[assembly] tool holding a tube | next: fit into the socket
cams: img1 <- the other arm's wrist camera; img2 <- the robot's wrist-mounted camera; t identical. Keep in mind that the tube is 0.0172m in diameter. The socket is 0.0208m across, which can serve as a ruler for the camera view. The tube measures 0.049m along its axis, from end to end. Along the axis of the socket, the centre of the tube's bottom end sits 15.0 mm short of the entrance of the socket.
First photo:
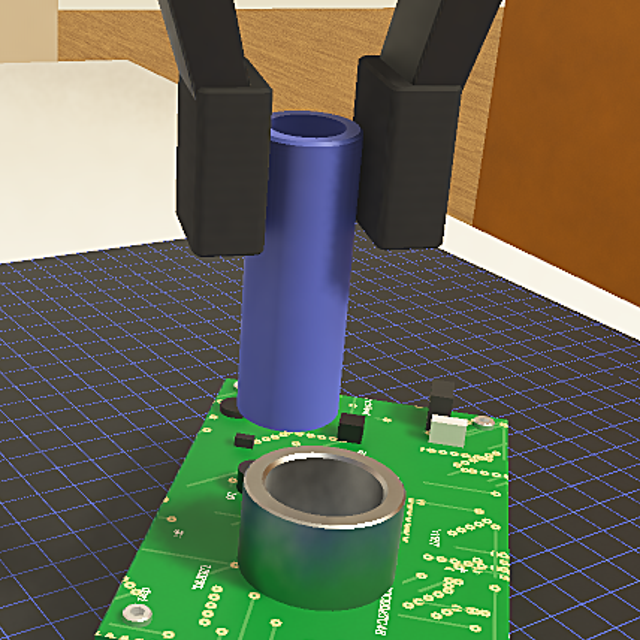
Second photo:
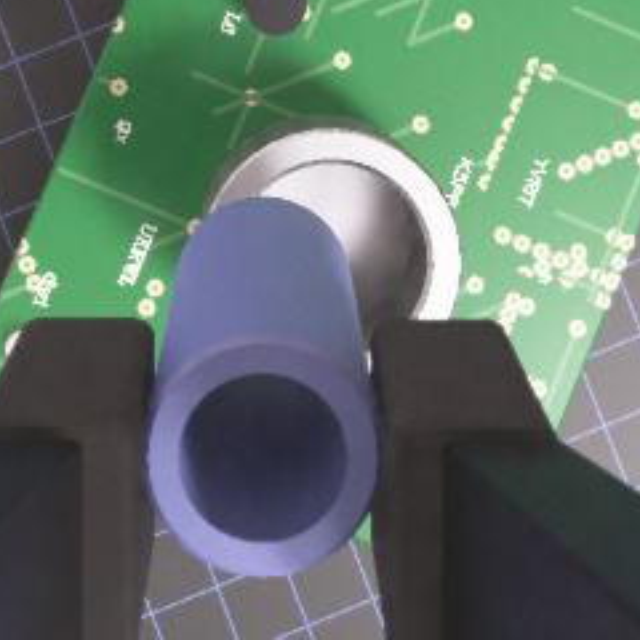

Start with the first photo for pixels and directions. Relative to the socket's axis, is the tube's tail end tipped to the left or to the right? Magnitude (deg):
left, 1 degree
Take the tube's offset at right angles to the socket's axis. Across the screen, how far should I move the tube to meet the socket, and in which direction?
7.7 mm to the right
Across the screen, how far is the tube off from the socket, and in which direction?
7.7 mm to the left
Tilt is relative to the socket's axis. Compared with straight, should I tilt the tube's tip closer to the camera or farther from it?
Closer to the camera.
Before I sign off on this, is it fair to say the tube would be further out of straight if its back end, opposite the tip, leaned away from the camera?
No
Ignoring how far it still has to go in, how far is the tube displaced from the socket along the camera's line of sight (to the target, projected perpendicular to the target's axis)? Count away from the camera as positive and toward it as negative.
-1.7 mm
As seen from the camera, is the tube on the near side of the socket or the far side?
near
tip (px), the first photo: [287, 405]
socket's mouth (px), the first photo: [324, 483]
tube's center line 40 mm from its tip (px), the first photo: [303, 182]
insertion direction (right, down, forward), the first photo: [-0.07, 0.92, 0.38]
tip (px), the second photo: [263, 283]
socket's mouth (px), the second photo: [331, 262]
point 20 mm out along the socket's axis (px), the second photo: [347, 300]
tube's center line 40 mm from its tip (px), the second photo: [262, 416]
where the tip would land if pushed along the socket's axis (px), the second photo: [258, 256]
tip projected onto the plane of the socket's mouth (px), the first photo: [280, 483]
